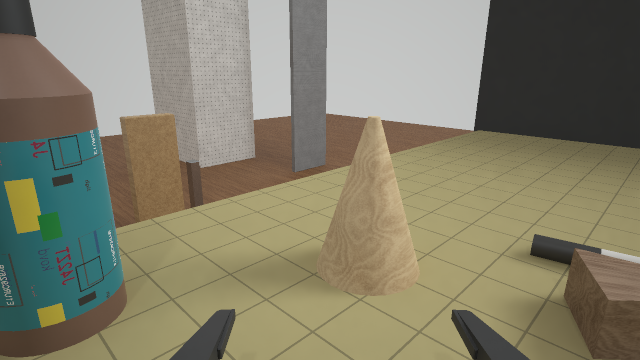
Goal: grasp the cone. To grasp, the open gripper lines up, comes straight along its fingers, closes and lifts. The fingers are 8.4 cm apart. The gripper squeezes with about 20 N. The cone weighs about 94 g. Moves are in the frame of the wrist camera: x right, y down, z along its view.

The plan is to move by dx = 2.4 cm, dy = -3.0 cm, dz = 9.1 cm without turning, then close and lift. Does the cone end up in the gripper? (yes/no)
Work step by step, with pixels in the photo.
Open fingertips: (306, 213) and (437, 214)
Their height above the table: 4.4 cm
Way in: clear.
The fingers overlap it by 1.0 cm from their tips.
They meet a corner or a slope.
That's too steep for friction to hold.
Answer: no
